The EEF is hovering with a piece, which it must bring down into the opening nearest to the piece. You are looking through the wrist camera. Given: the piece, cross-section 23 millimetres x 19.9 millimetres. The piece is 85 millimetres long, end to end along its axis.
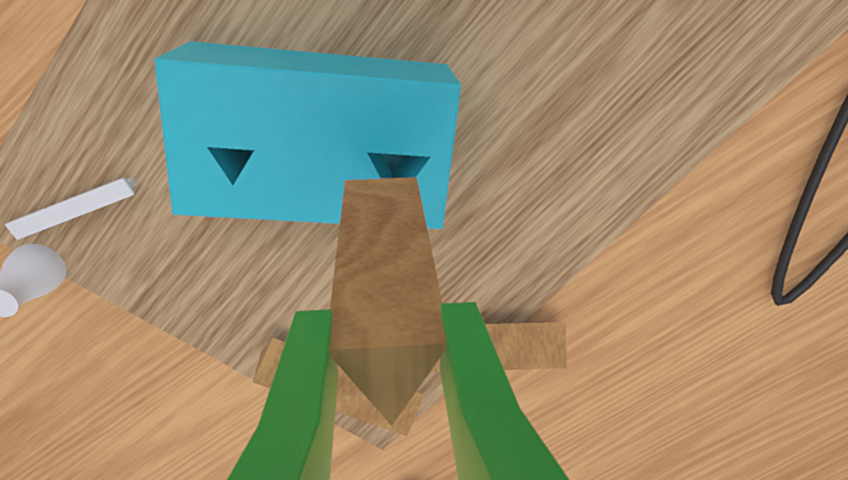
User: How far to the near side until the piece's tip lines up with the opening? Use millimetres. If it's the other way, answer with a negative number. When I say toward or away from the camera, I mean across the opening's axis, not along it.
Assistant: -1.3
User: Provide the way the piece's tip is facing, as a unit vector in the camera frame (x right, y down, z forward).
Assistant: [-0.08, -0.46, 0.88]
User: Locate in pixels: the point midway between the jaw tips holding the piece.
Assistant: (388, 341)
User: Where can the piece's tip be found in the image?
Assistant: (381, 197)
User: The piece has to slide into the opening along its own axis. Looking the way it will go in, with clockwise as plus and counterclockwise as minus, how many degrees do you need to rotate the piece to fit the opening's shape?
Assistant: +6°
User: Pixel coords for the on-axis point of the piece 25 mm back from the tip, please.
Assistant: (383, 232)
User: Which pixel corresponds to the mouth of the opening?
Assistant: (397, 172)
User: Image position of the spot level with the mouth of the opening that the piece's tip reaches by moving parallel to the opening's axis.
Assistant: (380, 169)
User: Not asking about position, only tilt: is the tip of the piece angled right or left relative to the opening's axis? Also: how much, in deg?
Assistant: 0°
